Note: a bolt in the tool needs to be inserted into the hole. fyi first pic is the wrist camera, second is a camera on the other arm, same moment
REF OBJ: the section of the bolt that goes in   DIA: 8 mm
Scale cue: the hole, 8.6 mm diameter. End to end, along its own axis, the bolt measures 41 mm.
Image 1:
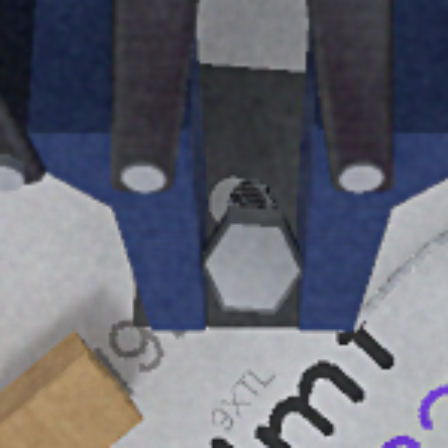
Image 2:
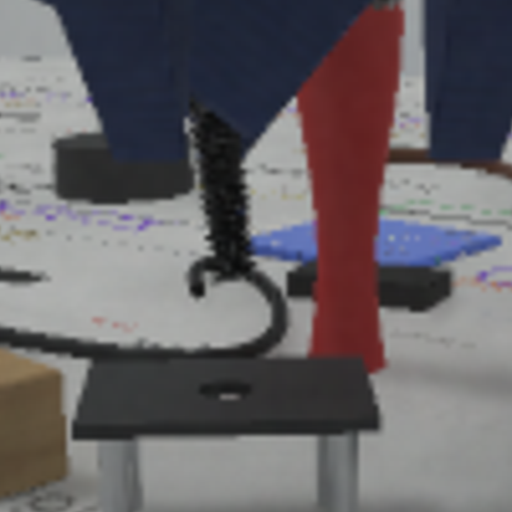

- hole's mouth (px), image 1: (233, 203)
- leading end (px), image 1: (252, 203)
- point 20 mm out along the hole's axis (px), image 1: (263, 216)
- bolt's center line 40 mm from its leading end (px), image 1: (252, 266)
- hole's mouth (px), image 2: (226, 389)
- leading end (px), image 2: (235, 280)
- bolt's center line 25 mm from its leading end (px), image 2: (214, 117)
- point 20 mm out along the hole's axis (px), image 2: (223, 261)
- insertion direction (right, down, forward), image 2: [0.01, 0.94, 0.35]
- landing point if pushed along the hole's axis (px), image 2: (237, 387)
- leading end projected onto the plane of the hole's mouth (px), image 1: (227, 192)
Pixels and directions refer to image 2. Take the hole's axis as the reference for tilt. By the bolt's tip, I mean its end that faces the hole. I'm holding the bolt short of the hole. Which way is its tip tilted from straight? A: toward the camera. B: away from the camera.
A
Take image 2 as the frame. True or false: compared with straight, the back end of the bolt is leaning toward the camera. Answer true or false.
false
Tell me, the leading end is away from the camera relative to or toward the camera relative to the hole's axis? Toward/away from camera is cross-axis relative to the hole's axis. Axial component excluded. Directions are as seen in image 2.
away
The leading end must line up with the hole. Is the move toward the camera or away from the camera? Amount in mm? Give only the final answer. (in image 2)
toward, 1.1 mm
